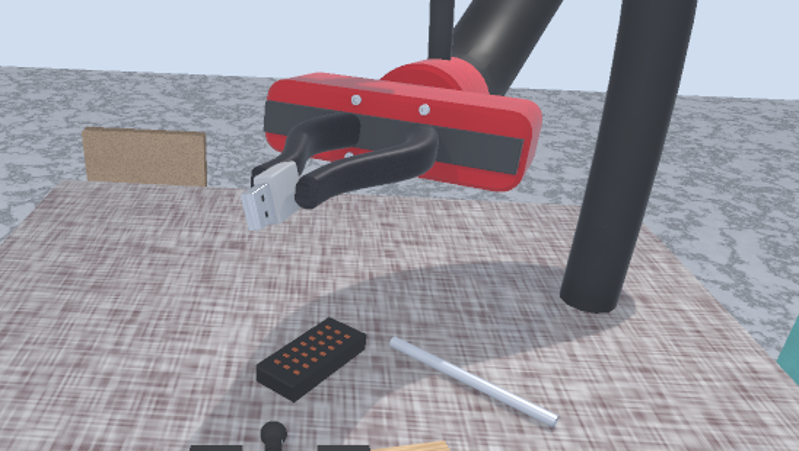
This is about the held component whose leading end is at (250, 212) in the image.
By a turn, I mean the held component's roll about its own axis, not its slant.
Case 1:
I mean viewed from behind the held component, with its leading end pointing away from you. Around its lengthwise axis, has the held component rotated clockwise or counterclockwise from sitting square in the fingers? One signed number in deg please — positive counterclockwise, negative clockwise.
-16
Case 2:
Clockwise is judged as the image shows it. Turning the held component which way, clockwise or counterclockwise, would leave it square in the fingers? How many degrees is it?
Clockwise, 16 deg
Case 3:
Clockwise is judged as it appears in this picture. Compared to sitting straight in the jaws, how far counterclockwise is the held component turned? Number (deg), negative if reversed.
16
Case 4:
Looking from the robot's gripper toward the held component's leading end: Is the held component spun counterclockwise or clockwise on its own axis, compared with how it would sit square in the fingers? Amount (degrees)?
Clockwise, 16 deg
